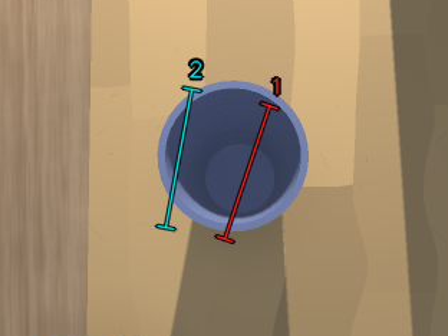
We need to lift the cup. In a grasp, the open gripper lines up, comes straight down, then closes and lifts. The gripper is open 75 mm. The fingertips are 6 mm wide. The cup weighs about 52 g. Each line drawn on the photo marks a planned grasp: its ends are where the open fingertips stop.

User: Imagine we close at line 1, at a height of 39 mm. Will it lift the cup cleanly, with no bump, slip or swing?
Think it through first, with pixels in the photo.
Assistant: Open fingertips: (224, 239) and (269, 106)
Way in: clear.
The fingers overlap it by 44 mm from their tips.
Width at the pads: 66 mm
Once gripped, the pads press on it head-on.
Weight: about 52 g
Center of mass: (237, 169), 6 mm horizontally from the middle of where it's gripped
The pads can hold that.
Answer: Yes
